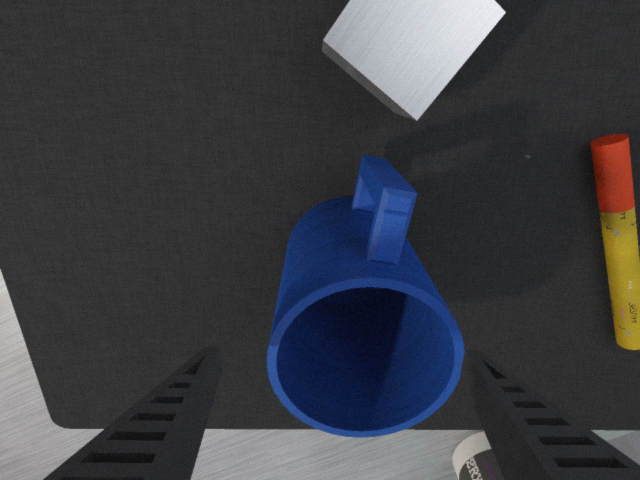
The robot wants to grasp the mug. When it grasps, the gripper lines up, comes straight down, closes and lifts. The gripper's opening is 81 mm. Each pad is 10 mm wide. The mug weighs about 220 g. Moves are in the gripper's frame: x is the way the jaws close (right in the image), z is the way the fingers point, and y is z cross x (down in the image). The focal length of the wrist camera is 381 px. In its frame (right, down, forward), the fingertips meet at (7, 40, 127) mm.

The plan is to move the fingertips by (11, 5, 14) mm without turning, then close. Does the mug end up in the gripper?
Yes.
